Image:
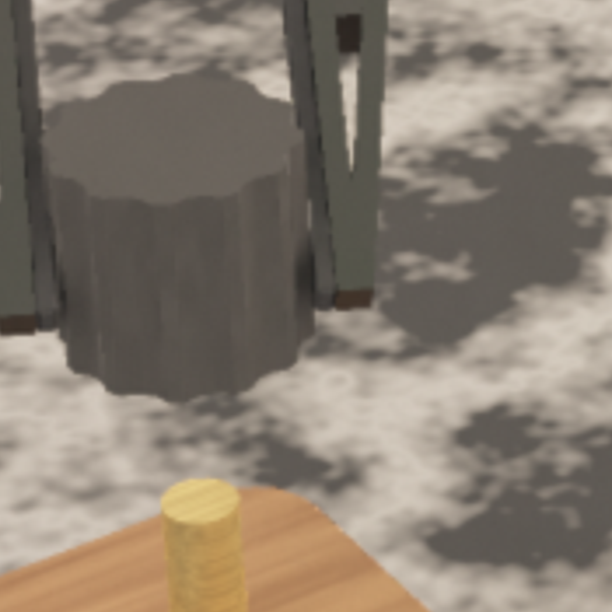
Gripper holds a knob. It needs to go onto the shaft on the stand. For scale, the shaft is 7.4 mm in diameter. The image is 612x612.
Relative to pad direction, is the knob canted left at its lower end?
no
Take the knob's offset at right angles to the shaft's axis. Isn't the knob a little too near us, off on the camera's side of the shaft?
No
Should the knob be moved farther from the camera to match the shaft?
No
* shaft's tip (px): (199, 500)
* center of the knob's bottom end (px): (187, 332)
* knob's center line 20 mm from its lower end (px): (174, 152)
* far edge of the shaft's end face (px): (198, 478)
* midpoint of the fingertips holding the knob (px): (187, 312)
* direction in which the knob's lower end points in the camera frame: [-0.06, 0.86, 0.51]
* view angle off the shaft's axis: 55 deg
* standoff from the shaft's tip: 18.5 mm
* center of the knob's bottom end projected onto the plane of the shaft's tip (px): (199, 490)
